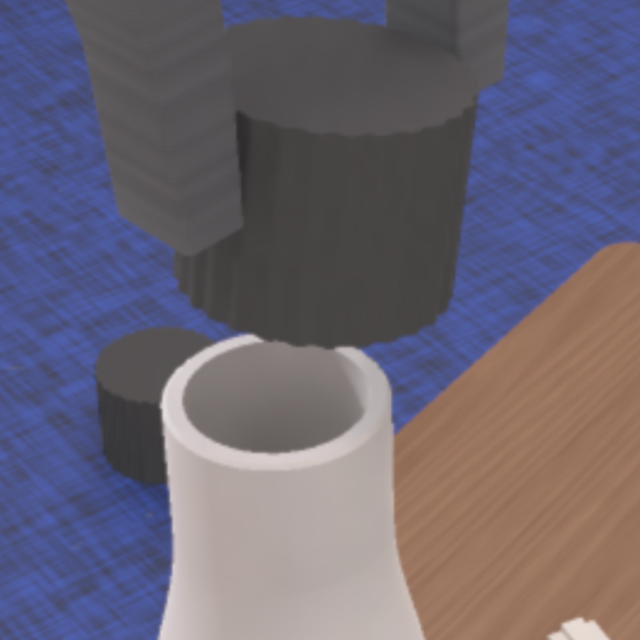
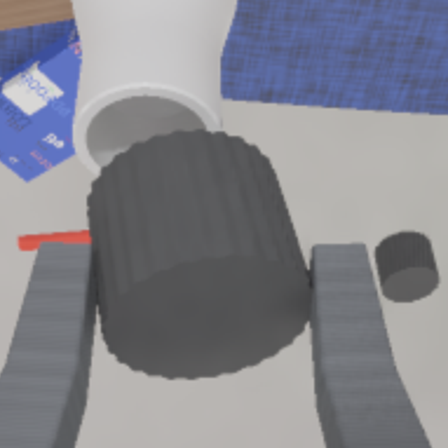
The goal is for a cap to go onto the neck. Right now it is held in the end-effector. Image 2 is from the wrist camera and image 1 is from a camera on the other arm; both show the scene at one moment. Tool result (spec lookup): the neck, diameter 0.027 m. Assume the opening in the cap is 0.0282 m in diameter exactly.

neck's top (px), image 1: (276, 395)
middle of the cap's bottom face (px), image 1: (313, 278)
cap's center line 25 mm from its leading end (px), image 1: (332, 78)
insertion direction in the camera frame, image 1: [0.00, 0.80, 0.60]
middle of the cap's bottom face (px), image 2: (182, 199)
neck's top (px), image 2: (147, 142)
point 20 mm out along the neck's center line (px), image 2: (144, 226)
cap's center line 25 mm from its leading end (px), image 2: (209, 319)
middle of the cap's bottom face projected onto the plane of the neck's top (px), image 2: (182, 143)
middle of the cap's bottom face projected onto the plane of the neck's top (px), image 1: (317, 373)

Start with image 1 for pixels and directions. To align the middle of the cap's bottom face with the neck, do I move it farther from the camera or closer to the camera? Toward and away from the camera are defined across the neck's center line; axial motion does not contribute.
closer

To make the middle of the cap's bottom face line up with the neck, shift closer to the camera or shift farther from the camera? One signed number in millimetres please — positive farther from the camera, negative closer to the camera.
-4

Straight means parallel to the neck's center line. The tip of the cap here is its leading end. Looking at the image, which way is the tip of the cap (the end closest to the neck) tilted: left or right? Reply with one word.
left

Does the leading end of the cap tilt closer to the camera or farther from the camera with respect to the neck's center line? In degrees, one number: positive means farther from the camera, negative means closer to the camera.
-6

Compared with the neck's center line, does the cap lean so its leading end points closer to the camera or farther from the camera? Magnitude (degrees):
closer, 6°

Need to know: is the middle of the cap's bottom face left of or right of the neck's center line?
right

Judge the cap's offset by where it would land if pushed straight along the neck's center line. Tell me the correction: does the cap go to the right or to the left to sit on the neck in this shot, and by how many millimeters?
To the left, 5 millimeters

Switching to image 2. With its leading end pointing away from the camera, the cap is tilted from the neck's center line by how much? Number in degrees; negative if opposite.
0

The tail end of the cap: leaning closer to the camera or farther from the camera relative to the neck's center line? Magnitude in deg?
0°
